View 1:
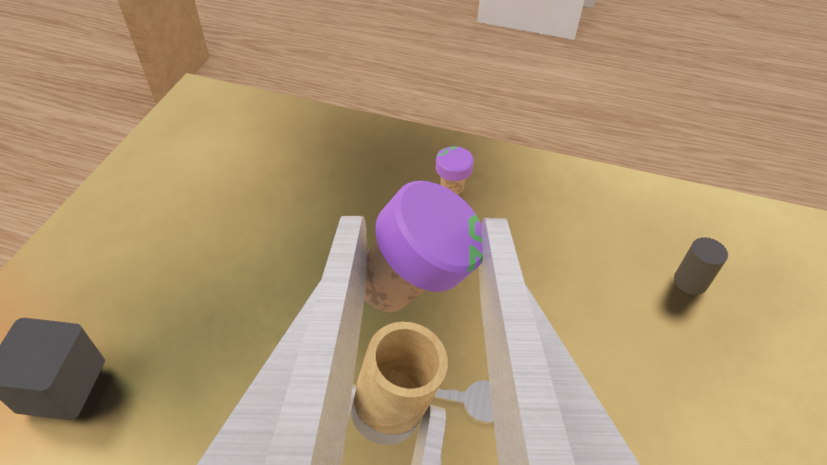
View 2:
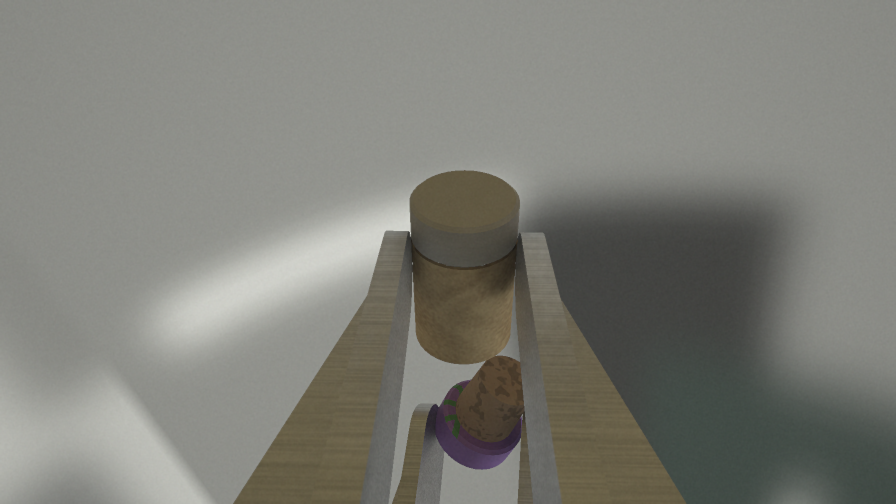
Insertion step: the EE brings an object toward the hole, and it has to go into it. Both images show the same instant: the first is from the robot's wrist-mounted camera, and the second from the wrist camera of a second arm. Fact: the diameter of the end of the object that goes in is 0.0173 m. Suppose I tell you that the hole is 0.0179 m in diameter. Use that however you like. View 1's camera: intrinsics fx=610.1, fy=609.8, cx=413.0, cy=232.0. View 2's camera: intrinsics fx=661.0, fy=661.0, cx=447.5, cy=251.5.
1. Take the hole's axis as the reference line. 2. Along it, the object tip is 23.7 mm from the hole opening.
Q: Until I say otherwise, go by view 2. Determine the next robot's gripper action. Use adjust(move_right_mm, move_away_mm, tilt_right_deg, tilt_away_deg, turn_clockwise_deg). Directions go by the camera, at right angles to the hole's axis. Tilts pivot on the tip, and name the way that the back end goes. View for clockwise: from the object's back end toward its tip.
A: adjust(-11.9, -5.7, 20, -4, 0)
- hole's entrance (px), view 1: (407, 357)
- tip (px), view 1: (382, 284)
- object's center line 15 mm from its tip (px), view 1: (414, 252)
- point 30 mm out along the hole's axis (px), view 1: (432, 300)
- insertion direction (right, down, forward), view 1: [-0.20, 0.61, 0.77]
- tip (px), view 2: (508, 379)
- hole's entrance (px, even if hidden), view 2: (463, 328)
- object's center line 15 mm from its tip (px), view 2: (487, 409)
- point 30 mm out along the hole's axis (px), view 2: (462, 409)
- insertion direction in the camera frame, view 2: [-0.01, -0.79, -0.62]
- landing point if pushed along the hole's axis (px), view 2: (513, 314)
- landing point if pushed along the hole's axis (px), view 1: (368, 330)
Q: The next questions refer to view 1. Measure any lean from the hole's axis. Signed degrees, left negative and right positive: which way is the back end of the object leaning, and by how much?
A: +19°
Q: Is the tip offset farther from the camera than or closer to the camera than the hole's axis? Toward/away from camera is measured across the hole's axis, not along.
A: farther
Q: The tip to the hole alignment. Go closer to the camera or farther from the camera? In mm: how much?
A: 3.8 mm closer
